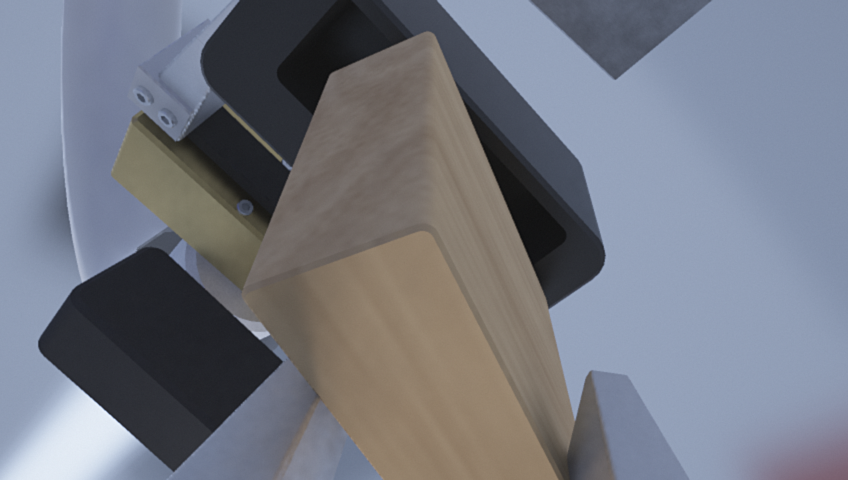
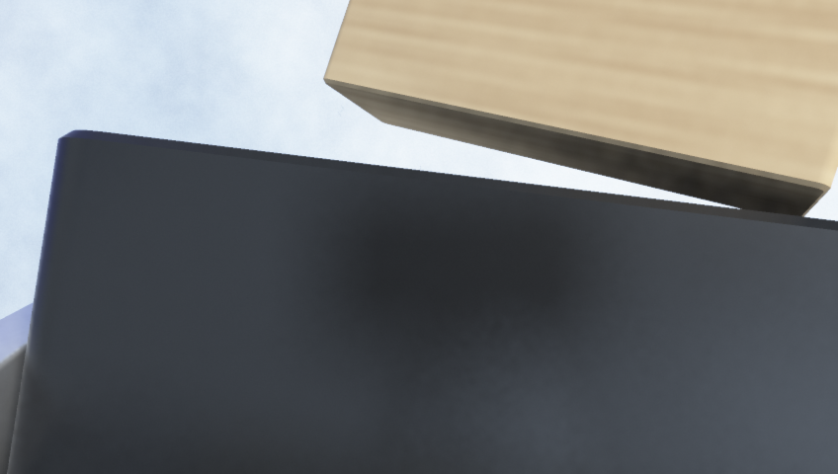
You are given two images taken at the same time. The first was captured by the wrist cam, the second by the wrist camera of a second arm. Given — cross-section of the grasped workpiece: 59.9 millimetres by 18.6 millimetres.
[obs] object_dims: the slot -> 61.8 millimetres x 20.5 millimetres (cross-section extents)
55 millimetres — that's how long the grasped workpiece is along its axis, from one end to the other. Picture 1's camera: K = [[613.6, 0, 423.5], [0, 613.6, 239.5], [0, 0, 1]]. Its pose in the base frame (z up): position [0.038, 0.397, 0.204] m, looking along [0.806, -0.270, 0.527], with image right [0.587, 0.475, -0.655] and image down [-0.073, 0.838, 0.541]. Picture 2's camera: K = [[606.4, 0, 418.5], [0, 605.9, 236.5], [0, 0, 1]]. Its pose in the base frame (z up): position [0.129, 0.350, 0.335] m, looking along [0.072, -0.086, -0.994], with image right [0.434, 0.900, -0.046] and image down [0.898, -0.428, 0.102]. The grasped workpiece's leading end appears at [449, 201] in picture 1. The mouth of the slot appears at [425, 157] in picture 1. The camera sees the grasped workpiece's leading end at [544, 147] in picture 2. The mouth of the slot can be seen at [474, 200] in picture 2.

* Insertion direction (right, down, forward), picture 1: [0.14, -0.44, 0.89]

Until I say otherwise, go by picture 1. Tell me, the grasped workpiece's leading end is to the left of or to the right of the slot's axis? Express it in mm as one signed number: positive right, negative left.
7.0

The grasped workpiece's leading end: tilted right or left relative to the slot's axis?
Left

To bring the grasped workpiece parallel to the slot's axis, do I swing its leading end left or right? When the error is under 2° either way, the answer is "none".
Right
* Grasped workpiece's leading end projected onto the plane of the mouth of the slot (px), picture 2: [537, 208]
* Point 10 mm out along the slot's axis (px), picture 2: [484, 123]

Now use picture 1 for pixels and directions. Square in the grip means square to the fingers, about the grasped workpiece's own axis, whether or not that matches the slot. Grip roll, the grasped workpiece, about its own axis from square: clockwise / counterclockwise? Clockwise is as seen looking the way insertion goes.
Counterclockwise
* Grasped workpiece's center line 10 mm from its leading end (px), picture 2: [569, 72]

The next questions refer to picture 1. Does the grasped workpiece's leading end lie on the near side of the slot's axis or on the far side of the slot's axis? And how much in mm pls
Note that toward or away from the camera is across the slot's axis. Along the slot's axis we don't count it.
3.7 mm to the far side

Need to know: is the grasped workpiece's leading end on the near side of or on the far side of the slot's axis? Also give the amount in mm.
3.7 mm to the far side
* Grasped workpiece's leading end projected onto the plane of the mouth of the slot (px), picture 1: [454, 186]

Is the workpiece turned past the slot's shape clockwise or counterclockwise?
clockwise

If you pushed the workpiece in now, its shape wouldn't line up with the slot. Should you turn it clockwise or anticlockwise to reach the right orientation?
Turn it anticlockwise.

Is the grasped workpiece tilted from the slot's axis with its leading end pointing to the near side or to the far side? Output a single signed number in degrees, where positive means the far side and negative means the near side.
-6

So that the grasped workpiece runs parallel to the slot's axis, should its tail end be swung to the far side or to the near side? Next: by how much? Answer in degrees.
6° to the near side
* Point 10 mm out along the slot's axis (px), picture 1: [417, 175]
